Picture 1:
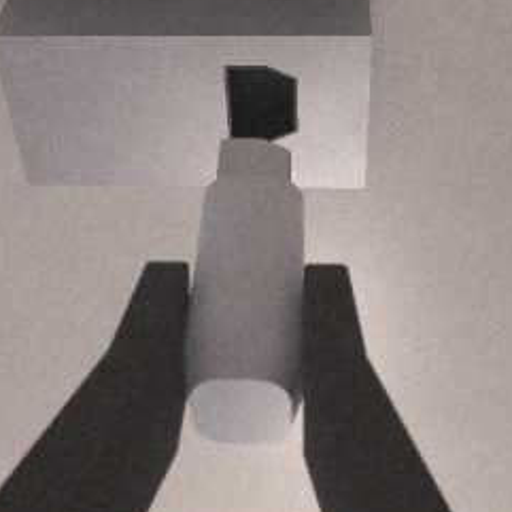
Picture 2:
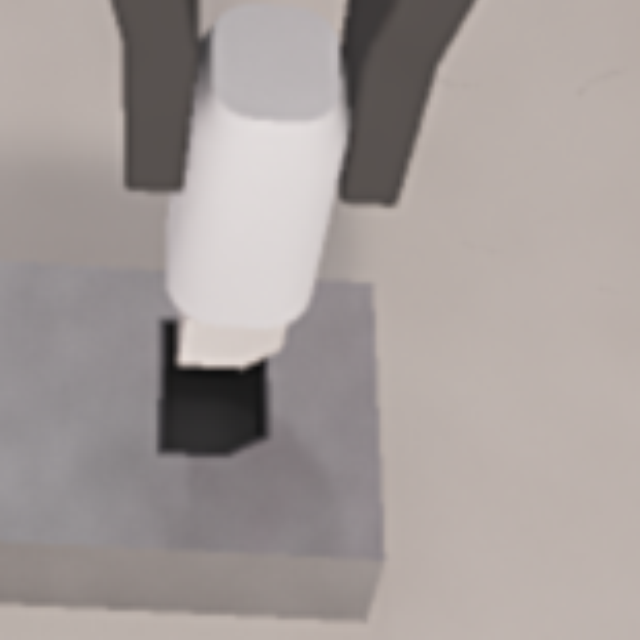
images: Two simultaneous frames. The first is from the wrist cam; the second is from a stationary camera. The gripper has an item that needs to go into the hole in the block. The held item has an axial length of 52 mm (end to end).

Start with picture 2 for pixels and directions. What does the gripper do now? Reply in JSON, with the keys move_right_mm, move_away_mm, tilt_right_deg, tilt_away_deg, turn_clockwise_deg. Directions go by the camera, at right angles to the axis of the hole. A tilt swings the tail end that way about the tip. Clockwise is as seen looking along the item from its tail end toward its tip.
{"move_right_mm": 0.0, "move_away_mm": 0.0, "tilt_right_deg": 0, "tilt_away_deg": 0, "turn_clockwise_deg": 0}
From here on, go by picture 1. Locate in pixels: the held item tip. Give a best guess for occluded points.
[257, 174]
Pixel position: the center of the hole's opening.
[262, 105]
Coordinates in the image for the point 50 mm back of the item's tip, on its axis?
[242, 399]
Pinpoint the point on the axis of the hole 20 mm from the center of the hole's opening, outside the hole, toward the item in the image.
[257, 169]
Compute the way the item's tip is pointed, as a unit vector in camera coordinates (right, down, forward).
[0.05, -0.59, 0.81]
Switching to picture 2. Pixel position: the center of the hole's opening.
[213, 387]
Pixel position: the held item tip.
[229, 303]
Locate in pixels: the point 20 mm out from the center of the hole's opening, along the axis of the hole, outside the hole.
[229, 308]
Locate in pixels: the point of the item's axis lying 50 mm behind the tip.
[273, 74]
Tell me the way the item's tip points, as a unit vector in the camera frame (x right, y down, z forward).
[-0.11, 0.66, 0.74]
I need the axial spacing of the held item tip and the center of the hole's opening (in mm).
21 mm
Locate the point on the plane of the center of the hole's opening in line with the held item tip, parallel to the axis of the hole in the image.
[213, 387]
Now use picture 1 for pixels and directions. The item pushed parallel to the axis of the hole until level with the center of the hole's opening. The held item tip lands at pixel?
[261, 105]
